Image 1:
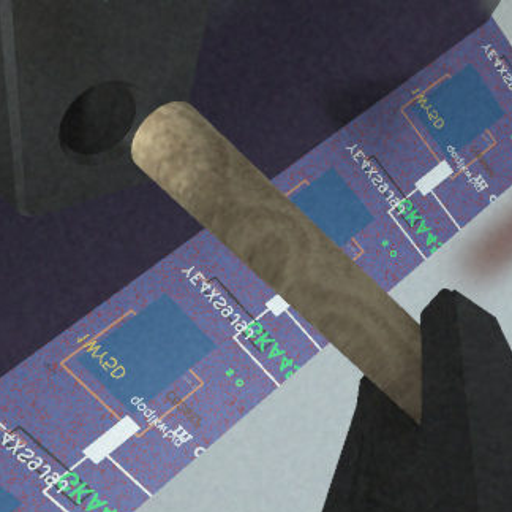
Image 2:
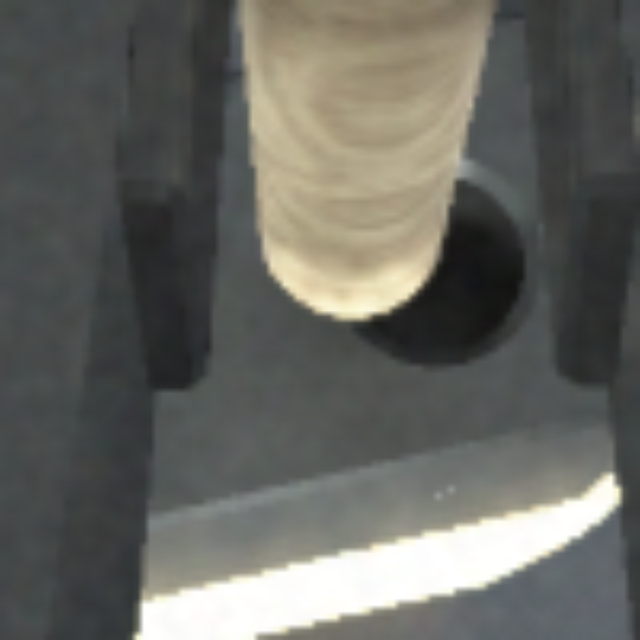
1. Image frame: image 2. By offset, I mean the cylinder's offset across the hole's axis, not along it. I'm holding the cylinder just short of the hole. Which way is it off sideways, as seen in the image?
Left.
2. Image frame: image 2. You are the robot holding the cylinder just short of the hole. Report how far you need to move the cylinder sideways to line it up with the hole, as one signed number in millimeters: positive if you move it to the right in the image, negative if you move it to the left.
+6 mm
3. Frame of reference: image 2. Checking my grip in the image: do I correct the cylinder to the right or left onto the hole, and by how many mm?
Right, 6 mm
